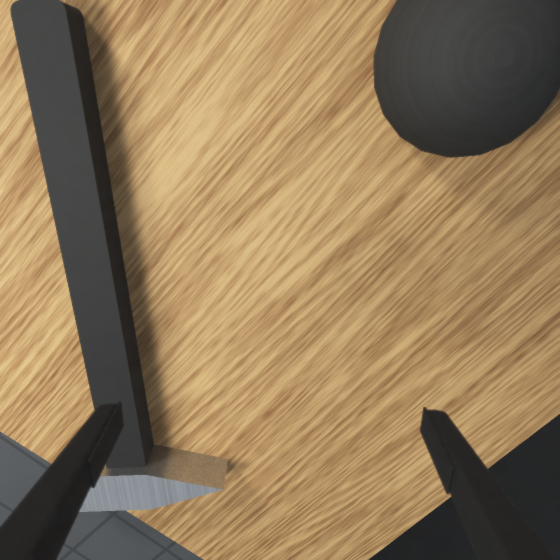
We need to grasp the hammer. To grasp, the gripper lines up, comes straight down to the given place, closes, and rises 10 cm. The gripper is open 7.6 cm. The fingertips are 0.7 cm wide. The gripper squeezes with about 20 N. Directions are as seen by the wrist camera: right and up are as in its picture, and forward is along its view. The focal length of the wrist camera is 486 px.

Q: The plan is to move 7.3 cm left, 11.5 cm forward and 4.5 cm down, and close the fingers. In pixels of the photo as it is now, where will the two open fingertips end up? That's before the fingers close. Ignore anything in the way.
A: (49, 441) and (204, 444)

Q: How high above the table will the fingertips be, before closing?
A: 0.9 cm

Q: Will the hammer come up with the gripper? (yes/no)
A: yes

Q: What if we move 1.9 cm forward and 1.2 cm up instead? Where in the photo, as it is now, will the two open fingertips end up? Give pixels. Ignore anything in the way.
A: (143, 354) and (402, 359)

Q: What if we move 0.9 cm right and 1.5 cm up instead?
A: (157, 353) and (455, 359)

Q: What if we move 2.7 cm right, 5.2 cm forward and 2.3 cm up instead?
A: (244, 309) and (454, 313)

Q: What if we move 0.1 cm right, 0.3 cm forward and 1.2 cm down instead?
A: (128, 454) and (419, 459)

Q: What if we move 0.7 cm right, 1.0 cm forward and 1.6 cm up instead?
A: (159, 344) and (435, 349)

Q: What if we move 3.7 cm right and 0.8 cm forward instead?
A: (267, 405) and (547, 410)
